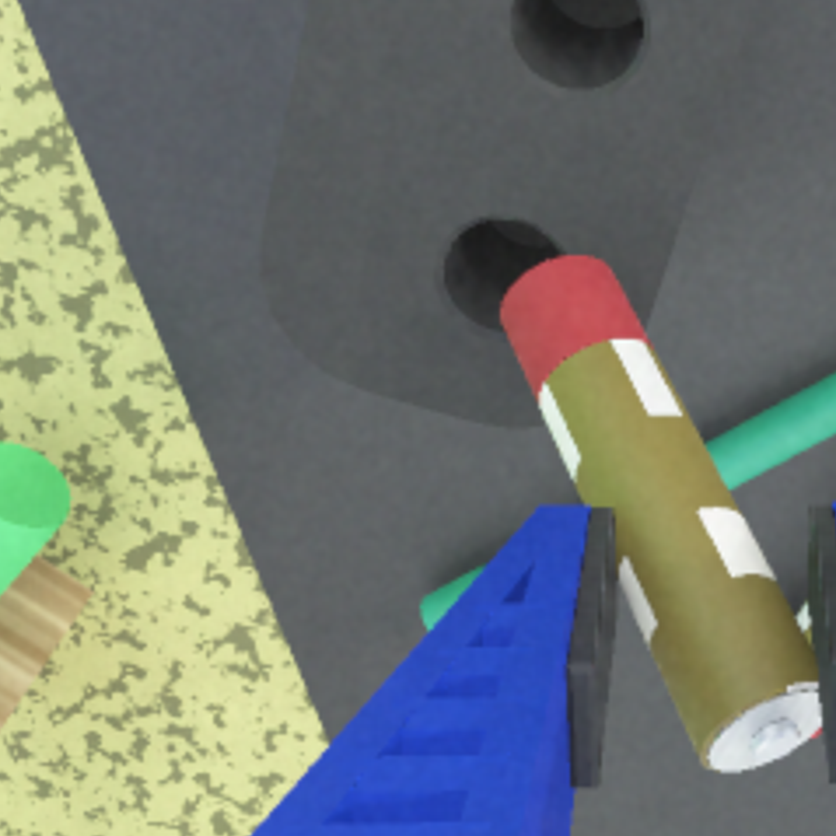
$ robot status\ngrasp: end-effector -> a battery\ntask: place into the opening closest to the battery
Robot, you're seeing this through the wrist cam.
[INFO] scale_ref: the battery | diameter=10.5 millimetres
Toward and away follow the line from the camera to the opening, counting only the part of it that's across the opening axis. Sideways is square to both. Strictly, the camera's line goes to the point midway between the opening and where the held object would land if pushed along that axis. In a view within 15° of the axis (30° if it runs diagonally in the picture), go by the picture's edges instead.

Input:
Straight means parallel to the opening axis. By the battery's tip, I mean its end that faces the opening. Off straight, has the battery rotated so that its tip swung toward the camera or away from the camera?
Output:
Toward the camera
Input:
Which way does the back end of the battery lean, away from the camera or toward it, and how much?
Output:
Away from the camera, 13 degrees.
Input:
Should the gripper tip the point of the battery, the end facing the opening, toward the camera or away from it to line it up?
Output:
Away from it
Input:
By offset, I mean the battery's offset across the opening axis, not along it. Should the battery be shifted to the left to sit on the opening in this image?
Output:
Yes
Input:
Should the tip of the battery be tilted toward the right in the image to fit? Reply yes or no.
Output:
yes
